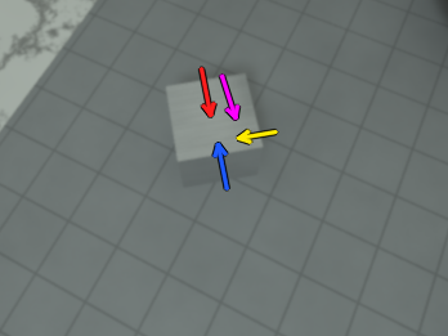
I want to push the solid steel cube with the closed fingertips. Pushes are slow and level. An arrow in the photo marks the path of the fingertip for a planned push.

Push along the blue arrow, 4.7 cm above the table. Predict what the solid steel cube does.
It slides along with almost no turn.

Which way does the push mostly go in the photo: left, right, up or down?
up
